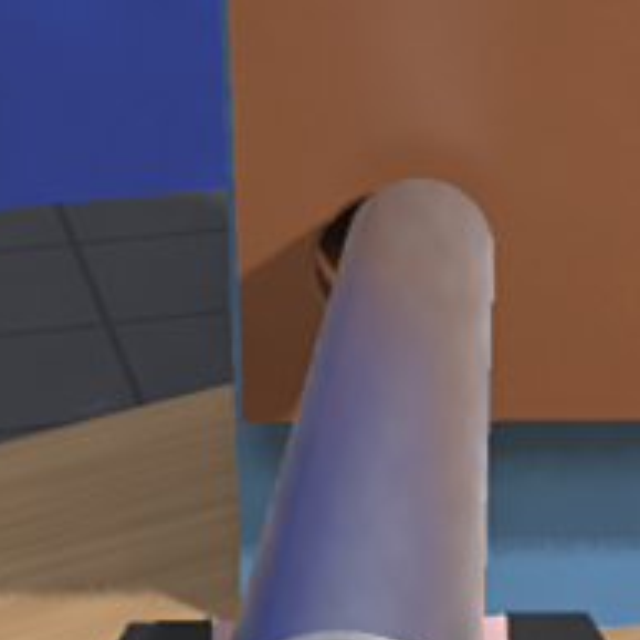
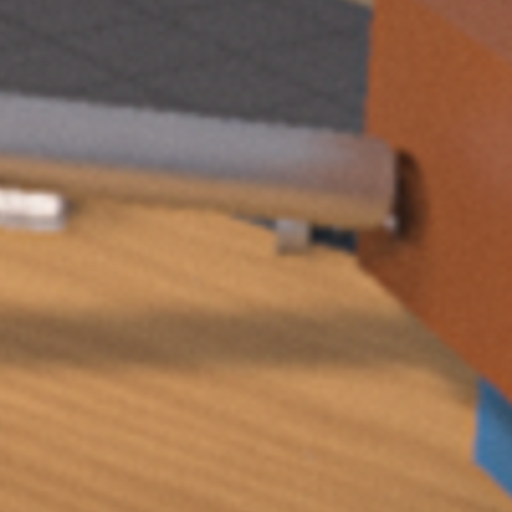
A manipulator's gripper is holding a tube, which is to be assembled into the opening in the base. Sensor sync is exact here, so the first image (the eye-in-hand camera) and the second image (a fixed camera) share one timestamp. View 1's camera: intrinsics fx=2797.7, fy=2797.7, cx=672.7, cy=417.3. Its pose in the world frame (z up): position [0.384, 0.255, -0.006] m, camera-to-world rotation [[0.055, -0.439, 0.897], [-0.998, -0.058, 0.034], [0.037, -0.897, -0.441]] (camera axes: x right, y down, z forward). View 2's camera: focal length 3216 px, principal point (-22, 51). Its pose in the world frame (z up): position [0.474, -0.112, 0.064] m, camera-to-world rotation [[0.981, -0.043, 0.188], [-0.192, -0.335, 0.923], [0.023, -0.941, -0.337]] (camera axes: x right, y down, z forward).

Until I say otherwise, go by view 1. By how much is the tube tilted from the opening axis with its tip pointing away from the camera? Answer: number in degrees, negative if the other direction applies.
+12
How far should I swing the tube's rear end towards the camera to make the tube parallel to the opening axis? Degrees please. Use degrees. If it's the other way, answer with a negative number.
-12
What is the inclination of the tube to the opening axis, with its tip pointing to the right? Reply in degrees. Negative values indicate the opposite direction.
+2
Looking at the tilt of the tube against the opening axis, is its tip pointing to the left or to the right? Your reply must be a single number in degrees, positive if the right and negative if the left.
+2
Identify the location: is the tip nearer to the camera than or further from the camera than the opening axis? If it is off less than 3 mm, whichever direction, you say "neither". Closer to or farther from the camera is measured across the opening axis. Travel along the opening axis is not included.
Nearer
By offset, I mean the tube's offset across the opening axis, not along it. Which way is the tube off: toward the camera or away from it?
Toward the camera, 4.4 mm.
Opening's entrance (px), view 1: (389, 267)
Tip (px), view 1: (419, 250)
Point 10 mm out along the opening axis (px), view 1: (389, 311)
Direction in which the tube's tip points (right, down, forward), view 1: [-0.06, -0.25, 0.97]
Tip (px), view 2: (373, 183)
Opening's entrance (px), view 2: (405, 200)
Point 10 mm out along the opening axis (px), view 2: (341, 208)
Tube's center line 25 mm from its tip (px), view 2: (211, 165)
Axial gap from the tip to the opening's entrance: 6.7 mm
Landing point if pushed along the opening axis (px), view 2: (416, 178)
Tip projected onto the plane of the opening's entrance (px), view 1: (418, 222)
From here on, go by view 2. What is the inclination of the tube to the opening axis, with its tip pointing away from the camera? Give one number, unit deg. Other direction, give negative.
+3
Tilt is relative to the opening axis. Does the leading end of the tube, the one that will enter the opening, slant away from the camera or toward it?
away
